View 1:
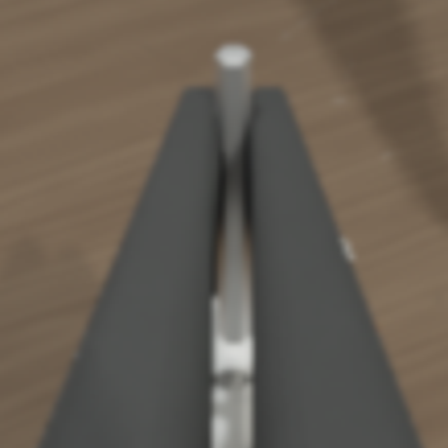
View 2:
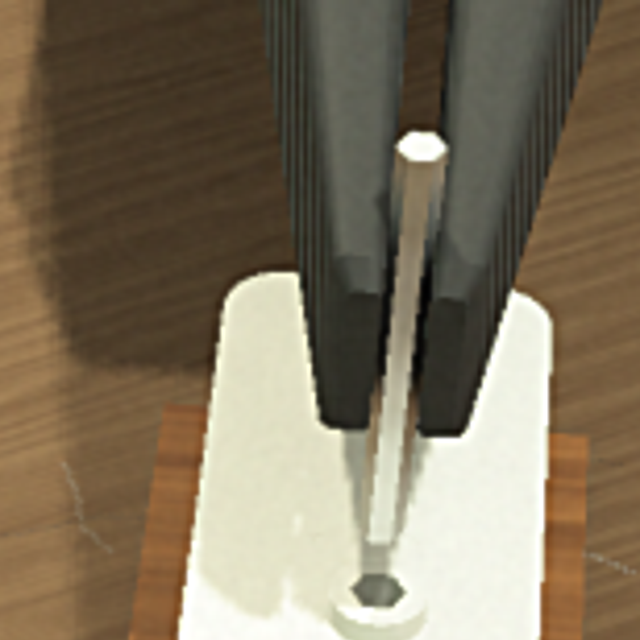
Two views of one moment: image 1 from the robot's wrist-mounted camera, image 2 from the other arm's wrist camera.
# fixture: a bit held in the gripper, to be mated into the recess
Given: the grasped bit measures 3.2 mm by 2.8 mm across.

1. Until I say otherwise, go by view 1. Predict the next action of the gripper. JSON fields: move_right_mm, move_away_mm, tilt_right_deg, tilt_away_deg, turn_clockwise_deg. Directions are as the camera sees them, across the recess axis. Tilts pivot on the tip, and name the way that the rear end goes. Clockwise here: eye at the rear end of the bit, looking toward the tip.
{"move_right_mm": -0.3, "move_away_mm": 0.0, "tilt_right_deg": 0, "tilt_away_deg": 0, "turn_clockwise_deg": 0}
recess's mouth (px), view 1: x=231, y=379
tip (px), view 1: x=234, y=337
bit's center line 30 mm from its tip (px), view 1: x=233, y=77
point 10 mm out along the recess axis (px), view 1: x=230, y=302
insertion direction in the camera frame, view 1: [0.00, 0.84, 0.55]
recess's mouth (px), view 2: x=378, y=591
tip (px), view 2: x=380, y=531
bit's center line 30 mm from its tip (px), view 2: x=418, y=176
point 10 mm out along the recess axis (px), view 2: x=390, y=484
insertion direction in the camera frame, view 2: [0.02, 0.65, 0.76]
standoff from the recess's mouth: 5.6 mm
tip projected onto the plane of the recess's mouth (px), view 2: x=373, y=590
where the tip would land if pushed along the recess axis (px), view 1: x=234, y=379
